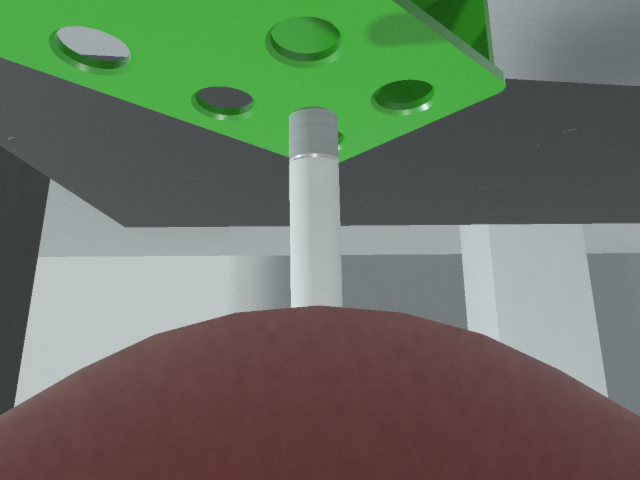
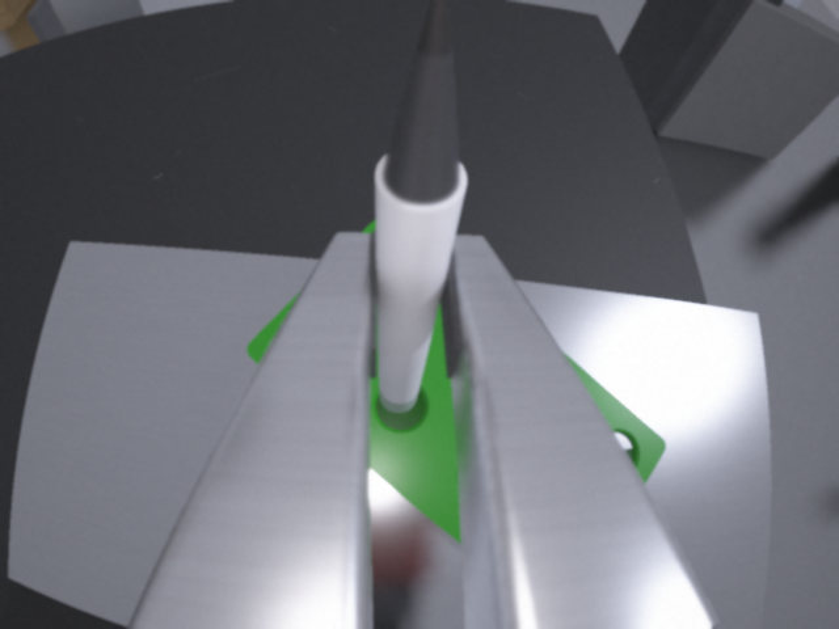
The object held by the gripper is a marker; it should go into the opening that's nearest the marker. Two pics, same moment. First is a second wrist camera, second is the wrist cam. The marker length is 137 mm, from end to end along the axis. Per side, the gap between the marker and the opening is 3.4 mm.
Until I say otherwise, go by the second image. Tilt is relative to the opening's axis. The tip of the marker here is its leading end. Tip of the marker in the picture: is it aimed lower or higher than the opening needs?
lower
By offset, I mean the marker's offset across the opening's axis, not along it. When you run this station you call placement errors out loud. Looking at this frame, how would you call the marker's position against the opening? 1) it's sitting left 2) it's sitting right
1
